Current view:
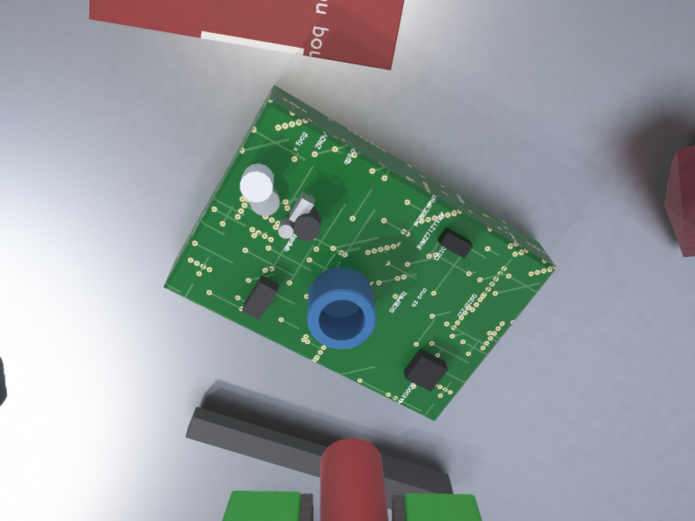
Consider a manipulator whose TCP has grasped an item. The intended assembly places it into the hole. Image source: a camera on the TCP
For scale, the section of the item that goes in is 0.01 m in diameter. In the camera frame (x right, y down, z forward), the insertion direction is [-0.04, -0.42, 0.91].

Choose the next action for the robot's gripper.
It's lined up and straight, so slide it straight in.

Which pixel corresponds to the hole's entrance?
(341, 320)

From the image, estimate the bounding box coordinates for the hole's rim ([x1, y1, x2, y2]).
[318, 300, 365, 340]

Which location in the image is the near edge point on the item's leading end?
(349, 438)

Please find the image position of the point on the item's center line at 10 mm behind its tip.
(353, 508)

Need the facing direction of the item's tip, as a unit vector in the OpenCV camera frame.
[-0.03, -0.42, 0.91]

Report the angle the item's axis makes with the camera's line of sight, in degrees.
41

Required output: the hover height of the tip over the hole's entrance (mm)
46

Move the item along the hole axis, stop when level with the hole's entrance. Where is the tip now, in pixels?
(342, 320)
